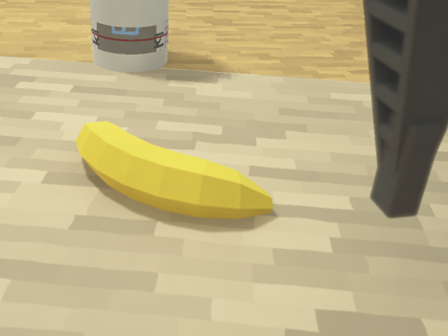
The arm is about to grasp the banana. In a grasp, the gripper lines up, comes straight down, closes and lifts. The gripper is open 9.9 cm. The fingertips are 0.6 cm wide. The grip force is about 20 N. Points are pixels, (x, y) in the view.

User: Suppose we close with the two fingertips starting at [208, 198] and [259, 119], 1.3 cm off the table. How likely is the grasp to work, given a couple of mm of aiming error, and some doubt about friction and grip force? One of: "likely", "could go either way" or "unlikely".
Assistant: unlikely
